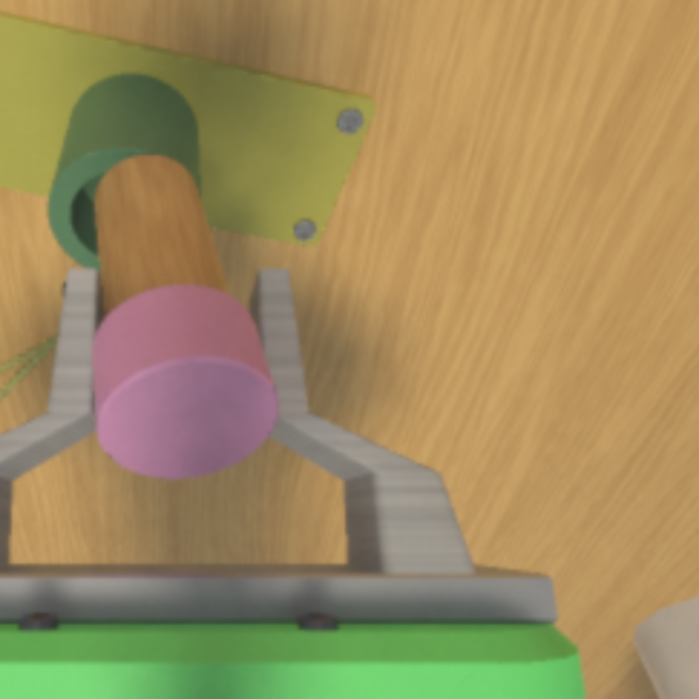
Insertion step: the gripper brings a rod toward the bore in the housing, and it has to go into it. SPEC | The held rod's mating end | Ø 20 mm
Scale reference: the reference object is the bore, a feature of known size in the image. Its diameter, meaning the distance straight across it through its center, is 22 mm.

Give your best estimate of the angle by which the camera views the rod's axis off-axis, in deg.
33
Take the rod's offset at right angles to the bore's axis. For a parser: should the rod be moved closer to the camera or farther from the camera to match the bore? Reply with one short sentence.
It should be moved farther from the camera.
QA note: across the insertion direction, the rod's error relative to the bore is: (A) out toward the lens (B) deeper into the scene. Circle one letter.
A
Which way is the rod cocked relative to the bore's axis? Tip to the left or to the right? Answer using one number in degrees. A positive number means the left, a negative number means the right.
+8
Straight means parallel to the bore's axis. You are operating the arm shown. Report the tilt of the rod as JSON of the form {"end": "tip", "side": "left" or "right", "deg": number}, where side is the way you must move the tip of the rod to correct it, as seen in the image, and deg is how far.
{"end": "tip", "side": "right", "deg": 8}
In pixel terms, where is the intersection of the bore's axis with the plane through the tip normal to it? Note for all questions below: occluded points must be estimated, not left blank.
(124, 223)
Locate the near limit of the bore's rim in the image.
(128, 170)
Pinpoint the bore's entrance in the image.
(125, 219)
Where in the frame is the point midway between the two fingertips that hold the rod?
(178, 287)
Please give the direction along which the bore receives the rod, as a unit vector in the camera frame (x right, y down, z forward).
[0.00, -0.66, 0.75]
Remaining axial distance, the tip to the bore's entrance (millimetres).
2 mm
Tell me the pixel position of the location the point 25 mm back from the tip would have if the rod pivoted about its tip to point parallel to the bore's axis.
(141, 281)
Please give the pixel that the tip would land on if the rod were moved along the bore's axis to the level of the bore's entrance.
(147, 197)
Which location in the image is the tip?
(146, 201)
